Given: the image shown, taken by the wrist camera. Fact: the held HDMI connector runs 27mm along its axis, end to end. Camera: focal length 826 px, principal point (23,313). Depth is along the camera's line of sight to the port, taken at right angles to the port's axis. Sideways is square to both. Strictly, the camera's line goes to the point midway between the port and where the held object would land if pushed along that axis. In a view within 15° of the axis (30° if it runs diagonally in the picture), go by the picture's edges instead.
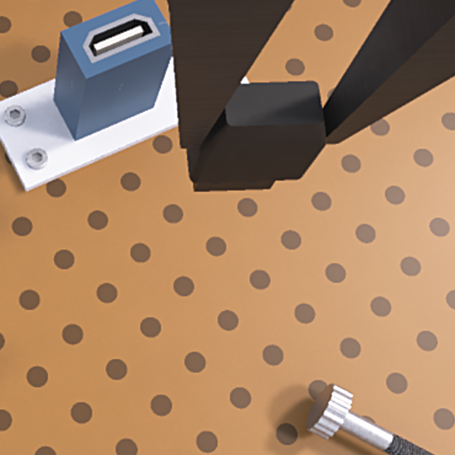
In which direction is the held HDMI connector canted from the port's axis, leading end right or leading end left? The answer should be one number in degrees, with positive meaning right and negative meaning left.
2

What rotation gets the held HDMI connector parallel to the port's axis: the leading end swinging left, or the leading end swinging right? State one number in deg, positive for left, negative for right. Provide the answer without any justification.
2

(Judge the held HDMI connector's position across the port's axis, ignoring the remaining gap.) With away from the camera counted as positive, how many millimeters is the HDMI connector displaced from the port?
-31.6 mm

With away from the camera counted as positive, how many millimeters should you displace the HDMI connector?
31.6 mm

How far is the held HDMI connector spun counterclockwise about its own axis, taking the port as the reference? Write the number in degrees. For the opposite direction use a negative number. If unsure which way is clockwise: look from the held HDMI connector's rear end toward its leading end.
-23

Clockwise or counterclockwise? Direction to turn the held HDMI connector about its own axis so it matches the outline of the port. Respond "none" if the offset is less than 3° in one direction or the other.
counterclockwise

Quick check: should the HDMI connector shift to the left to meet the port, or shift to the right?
It should shift to the left.

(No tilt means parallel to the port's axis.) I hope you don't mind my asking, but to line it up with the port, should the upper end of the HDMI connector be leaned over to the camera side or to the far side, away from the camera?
Camera side

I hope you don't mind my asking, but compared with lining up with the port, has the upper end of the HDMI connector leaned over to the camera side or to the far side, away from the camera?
Far side
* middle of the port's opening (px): (119,35)
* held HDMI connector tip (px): (230,180)
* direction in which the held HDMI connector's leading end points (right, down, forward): [0.00, 0.28, 0.96]
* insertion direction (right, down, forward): [-0.02, 0.25, 0.97]
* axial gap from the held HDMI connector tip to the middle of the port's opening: 17.1 mm
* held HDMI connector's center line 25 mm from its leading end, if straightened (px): (272,114)
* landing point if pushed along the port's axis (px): (208,213)
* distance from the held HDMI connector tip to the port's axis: 44.1 mm
